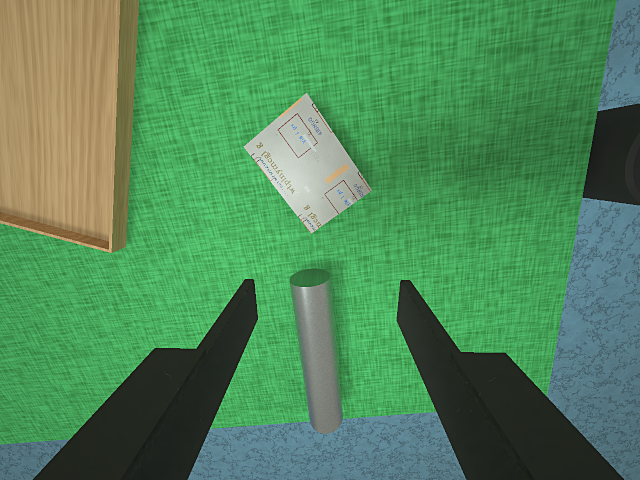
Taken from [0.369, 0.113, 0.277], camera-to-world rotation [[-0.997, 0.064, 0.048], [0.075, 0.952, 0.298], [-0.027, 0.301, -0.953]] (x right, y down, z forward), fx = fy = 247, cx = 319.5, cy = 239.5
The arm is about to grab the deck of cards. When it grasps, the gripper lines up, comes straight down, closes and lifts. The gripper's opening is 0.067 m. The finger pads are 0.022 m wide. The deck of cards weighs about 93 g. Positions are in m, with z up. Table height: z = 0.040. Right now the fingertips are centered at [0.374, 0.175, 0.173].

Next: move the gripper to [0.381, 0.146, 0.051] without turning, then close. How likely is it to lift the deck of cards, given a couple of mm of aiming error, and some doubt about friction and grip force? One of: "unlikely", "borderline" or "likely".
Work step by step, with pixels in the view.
Open fingertips: [280, 201] and [353, 201]
Their height above the table: 0.011 m
Way in: a finger hits the deck of cards at [355, 202].
Answer: unlikely
